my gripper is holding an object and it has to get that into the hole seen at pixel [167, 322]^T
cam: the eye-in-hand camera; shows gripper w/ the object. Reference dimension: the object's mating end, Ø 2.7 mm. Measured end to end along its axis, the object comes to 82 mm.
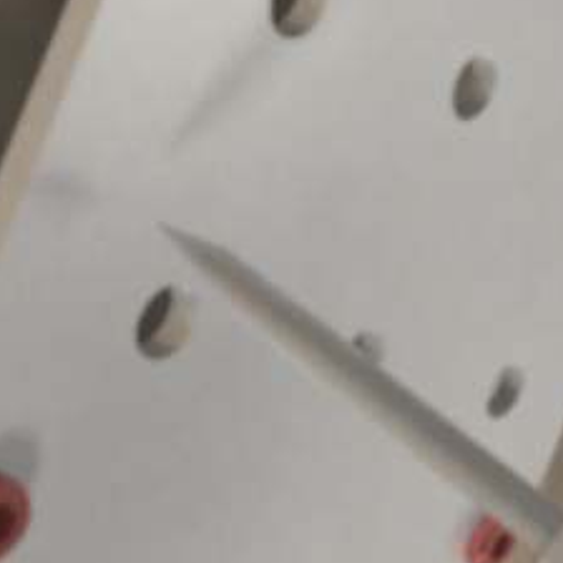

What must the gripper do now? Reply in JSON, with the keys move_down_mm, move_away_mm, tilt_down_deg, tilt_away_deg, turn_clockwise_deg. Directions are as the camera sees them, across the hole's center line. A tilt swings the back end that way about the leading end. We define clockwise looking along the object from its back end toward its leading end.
{"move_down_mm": 4.8, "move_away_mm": 7.3, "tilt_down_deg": -12, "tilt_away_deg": -18, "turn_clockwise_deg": 0}
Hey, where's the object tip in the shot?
(158, 224)
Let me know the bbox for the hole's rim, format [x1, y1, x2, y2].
[135, 283, 197, 360]
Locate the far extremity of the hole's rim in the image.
(191, 332)
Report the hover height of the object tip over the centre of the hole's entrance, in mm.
2.3 mm
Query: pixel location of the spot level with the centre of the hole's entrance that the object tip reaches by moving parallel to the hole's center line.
(128, 210)
